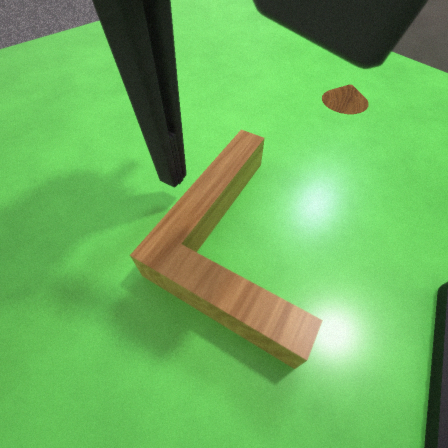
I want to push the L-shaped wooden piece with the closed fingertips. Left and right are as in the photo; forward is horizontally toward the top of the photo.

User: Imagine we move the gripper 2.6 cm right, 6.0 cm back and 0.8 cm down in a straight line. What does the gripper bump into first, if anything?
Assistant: The L-shaped wooden piece
